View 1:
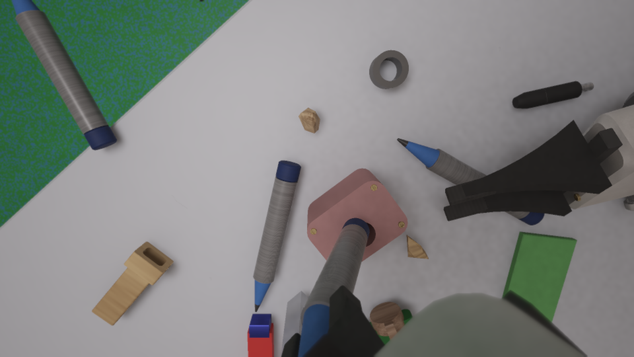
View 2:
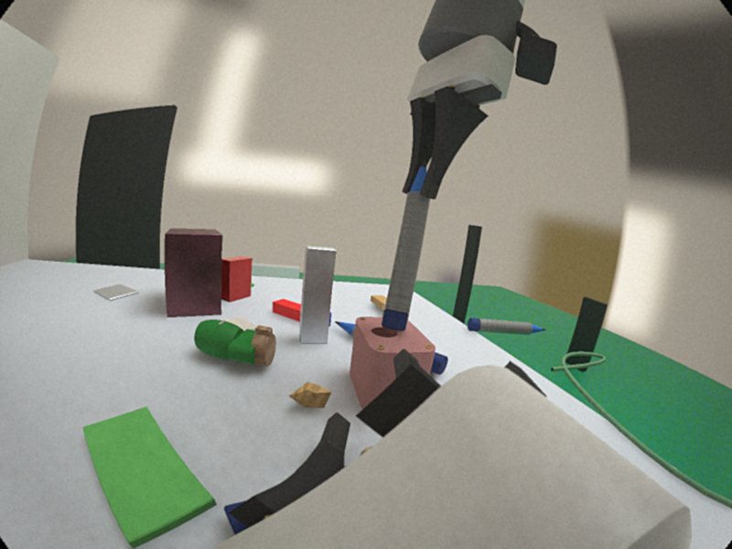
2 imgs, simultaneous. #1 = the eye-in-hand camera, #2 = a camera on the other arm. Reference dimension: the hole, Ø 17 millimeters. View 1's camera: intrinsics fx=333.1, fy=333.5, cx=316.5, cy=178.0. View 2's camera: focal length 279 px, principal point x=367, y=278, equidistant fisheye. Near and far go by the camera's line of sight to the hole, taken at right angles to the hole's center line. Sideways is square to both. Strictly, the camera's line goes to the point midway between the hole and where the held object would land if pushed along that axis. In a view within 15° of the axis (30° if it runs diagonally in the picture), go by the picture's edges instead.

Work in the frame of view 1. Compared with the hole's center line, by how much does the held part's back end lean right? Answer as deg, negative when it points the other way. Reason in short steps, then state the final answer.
Leading end at x=356, y=229
50 mm back along its center line: x=341, y=268
If it were straight, that would be at x=370, y=267
The difference has a component of 26.9 px left
At about 2.1 px/mm, that's 26.9 / 2.1 = 12.8 mm
Its back end leans asin(12.8 / 50) = 15° that way, so its leading end points right
=> -15
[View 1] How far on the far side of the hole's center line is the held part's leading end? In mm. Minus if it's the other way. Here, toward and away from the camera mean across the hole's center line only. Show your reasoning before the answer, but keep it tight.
View 1: leading end at x=356, y=229, hole at x=362, y=234
View 2: leading end at x=393, y=328, hole at x=384, y=332
Let g be the gap along the axis, d the offset away from view 1's camera, and s the offset to the right in view 1
s ≈ -2.3 mm
In view 1 it looks -4.1 mm out along the axis: 0.39 g + 0.92 d + 0.01 s = -4.1
In view 2 it looks 3.1 mm out along the axis: 0.93 g - 0.03 d - 0.37 s = 3.1
Solving: g = 2.2 mm, d = -5.4 mm
=> -5.4
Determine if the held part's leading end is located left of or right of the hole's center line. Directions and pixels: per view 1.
left
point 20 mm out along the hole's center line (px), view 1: x=367, y=247
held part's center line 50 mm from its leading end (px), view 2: x=408, y=252
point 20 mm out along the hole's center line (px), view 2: x=388, y=302
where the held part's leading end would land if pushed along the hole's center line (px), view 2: x=392, y=331
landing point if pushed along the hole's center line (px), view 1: x=355, y=228
